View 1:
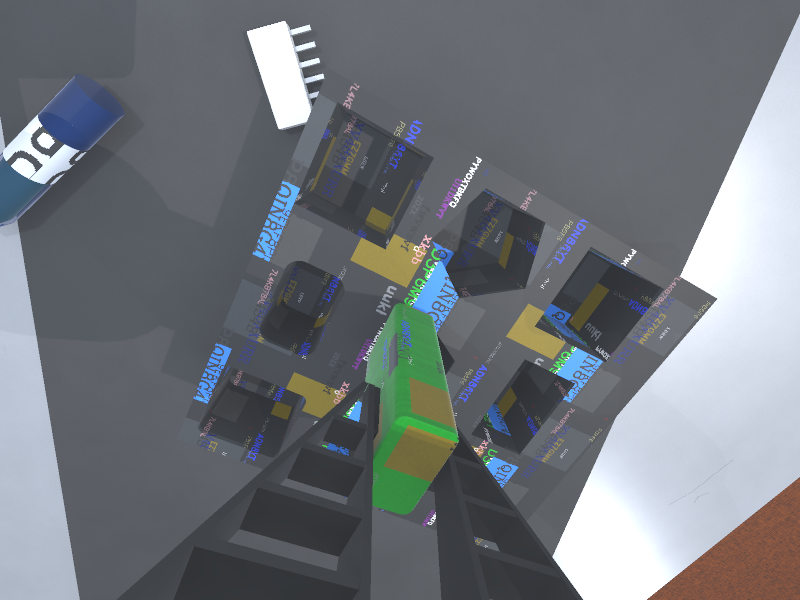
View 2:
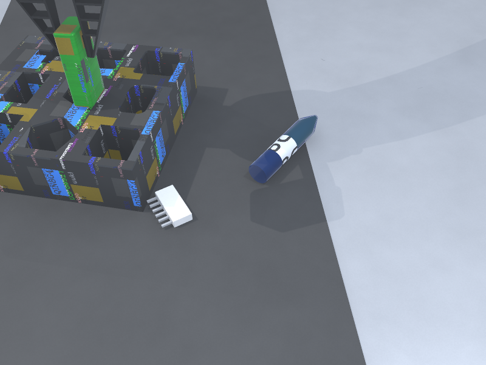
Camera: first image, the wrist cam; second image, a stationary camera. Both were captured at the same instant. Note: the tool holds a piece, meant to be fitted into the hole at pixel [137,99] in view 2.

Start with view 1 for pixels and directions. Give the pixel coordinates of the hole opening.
(301, 310)

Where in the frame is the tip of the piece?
(400, 340)

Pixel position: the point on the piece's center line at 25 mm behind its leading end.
(401, 383)

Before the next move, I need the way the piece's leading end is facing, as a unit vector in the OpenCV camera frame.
[-0.02, -0.40, 0.91]

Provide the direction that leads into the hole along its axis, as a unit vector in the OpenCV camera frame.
[-0.04, -0.36, 0.93]

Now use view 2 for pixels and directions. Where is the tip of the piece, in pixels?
(89, 96)

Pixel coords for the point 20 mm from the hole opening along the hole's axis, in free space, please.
(132, 76)

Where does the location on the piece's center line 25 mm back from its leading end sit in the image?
(81, 66)

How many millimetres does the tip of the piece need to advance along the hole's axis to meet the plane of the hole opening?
2 mm

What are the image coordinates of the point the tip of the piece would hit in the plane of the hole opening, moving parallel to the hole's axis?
(90, 99)

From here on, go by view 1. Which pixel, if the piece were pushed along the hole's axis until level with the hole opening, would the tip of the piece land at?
(399, 337)

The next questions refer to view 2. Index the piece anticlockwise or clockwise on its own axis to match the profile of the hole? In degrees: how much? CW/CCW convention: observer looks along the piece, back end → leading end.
3° clockwise

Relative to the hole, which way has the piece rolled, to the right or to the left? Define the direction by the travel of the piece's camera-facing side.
right

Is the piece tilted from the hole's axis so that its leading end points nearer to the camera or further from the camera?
nearer

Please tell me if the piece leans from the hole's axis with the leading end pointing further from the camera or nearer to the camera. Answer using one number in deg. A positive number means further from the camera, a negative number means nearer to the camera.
-3

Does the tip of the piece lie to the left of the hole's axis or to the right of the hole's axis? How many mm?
33 mm left

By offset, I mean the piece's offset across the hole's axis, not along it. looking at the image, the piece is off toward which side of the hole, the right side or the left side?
the left side

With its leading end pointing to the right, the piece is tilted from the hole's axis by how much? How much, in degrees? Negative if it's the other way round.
-2

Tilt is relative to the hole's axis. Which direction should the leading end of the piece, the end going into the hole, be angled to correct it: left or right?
right

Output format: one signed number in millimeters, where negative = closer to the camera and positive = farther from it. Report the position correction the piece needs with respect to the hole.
-12

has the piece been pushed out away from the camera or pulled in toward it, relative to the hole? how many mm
pushed out away from the camera, 12 mm

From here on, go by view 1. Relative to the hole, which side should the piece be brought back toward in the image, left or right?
Left

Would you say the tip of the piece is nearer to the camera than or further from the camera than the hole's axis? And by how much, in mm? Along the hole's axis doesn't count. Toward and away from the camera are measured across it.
4 mm further
